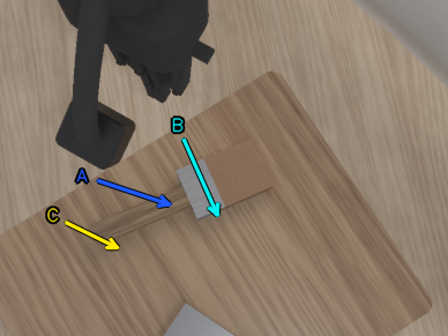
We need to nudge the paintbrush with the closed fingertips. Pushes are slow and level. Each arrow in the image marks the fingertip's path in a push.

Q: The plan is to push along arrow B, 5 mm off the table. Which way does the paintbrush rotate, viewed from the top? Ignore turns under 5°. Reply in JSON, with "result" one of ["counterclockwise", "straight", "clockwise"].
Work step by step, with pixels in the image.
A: The push goes from [184, 139] to [217, 214].
In the image, it goes mostly down.
The center of mass is at [192, 193].
The push's line passes right of the center of mass.
Pushing down, right of the center of mass, turns it clockwise.
Answer: {"result": "clockwise"}
